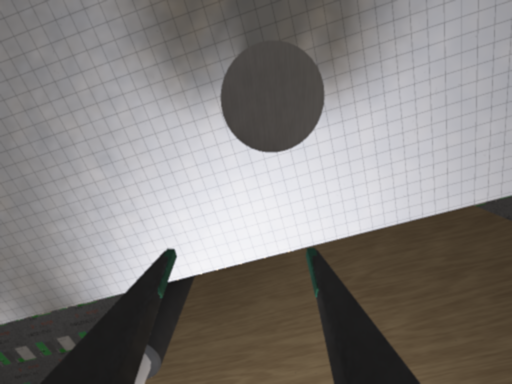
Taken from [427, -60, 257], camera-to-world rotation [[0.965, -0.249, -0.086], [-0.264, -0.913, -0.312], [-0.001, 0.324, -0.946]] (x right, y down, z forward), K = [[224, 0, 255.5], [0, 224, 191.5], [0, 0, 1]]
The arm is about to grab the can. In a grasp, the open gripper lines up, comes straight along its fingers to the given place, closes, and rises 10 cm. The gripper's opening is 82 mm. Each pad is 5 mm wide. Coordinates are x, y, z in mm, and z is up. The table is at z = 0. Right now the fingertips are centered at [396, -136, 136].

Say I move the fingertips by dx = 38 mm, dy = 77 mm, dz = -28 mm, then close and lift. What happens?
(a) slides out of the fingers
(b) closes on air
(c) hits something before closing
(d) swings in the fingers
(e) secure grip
e
